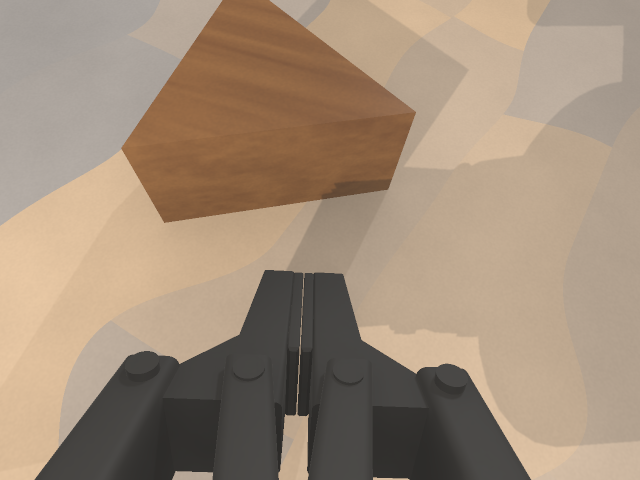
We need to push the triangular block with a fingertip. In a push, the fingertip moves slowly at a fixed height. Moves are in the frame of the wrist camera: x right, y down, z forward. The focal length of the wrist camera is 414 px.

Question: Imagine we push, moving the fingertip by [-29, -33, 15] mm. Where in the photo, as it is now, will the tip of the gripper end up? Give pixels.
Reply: [191, 168]

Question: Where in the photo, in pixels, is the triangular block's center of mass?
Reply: [265, 118]

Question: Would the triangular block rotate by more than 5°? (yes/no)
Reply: yes
